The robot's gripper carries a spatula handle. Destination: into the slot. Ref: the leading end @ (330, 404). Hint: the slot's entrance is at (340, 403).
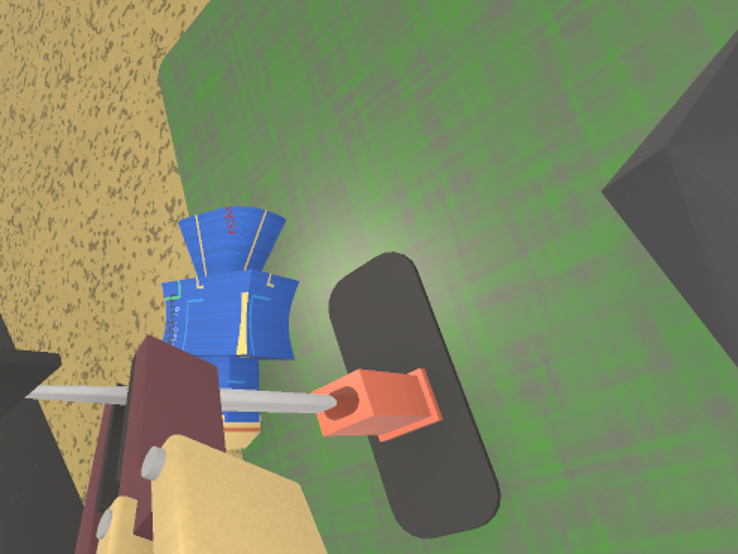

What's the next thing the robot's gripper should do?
It's lined up and straight, so slide it straight in.
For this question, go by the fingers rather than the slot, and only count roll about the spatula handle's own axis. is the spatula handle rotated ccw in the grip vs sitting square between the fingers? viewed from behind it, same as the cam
no
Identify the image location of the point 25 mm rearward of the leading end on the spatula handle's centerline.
(276, 402)
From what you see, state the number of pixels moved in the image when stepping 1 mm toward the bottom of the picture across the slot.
3.2
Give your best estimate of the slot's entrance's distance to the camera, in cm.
18.8 cm
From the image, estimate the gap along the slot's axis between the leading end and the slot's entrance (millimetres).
5.7 mm
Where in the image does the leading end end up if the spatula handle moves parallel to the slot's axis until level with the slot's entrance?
(340, 404)
